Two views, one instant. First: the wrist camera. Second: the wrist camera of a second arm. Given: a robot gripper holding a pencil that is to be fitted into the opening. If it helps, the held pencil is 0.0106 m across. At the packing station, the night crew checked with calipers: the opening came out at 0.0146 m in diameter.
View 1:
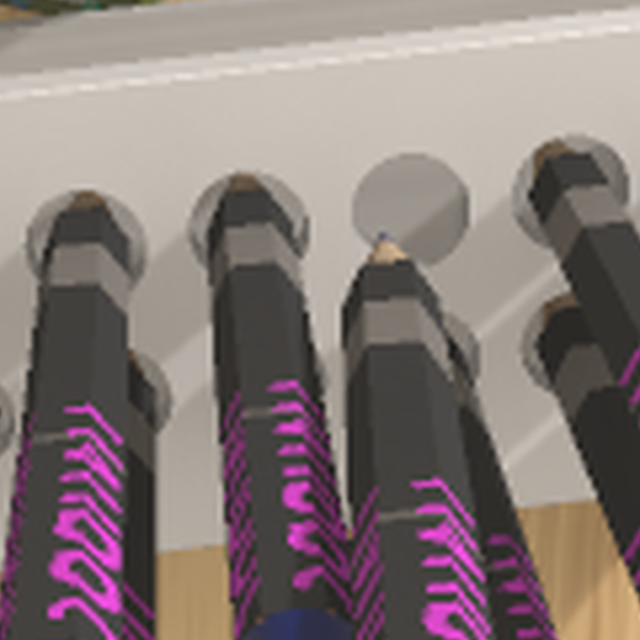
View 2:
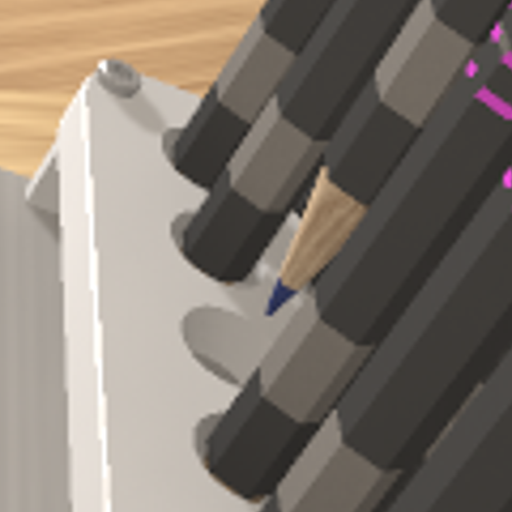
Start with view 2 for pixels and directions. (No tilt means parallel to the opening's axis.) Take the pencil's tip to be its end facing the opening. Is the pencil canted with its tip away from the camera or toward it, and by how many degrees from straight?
Tip away from the camera, 4.4°
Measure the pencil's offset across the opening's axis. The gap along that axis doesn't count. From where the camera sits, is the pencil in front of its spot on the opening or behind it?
in front
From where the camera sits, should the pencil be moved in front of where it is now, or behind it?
behind
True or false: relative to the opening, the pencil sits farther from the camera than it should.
False
